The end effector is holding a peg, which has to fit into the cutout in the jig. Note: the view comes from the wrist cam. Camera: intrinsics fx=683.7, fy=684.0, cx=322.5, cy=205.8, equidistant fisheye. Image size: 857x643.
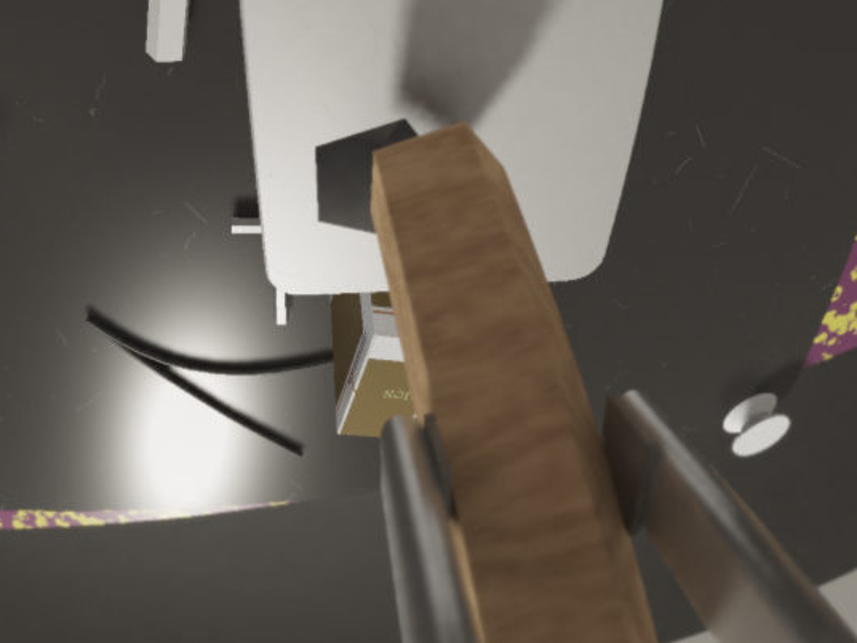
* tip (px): (432, 175)
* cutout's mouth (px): (378, 183)
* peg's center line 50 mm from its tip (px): (504, 424)
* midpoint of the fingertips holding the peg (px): (519, 448)
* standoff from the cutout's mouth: 11.4 mm
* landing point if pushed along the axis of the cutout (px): (423, 144)
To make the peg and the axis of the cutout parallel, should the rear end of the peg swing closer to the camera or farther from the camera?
closer
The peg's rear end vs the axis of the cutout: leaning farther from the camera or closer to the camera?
farther
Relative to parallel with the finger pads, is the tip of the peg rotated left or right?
left
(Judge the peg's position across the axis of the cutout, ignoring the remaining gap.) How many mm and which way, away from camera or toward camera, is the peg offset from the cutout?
7.0 mm toward the camera.
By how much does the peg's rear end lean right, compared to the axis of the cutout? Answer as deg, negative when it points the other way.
2
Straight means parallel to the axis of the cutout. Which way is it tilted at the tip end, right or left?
left
